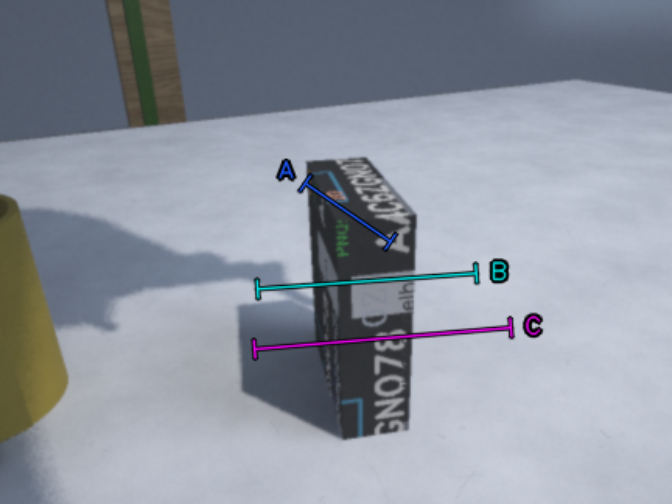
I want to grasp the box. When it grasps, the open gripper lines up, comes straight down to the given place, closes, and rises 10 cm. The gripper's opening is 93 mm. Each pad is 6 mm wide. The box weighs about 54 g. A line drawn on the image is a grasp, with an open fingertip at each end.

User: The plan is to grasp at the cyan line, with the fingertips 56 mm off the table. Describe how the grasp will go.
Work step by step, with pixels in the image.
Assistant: Open fingertips: (257, 289) and (476, 273)
Way in: clear.
The fingers overlap it by 40 mm from their tips.
Width at the pads: 29 mm
Once gripped, the pads press on it head-on.
Weight: about 54 g
Center of mass: (355, 290), 8 mm horizontally from the middle of where it's gripped
The pads can hold that.
Answer: It's held firmly, and lifts cleanly.
